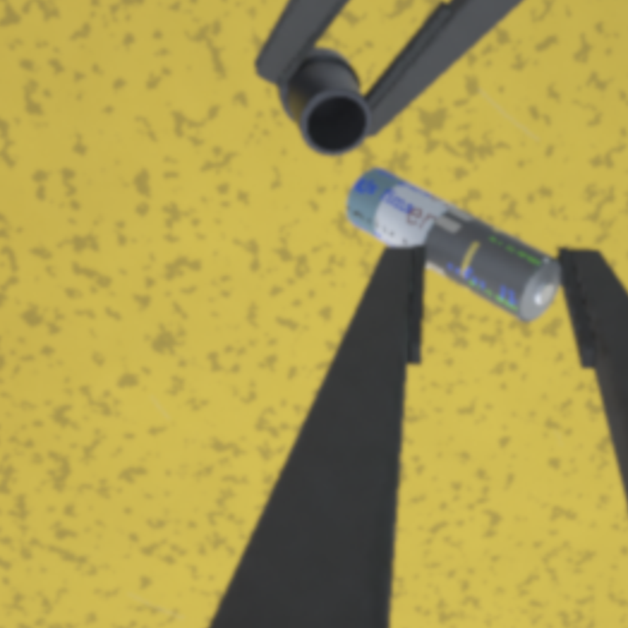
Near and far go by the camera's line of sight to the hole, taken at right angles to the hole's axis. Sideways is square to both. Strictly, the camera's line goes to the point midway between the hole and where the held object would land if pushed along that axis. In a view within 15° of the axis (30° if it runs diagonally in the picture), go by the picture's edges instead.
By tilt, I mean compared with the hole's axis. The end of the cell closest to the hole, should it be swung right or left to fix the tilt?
It should be swung right.
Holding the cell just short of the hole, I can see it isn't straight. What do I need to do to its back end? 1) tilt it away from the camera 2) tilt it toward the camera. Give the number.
2
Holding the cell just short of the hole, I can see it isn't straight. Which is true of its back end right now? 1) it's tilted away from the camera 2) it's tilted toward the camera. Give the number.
1
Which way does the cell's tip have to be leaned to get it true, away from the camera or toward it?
Away
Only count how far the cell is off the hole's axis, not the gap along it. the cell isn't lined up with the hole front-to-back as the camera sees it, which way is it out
back, away from the camera
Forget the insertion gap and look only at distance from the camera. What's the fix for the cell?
Move it toward the camera.
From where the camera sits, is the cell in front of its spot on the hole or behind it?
behind
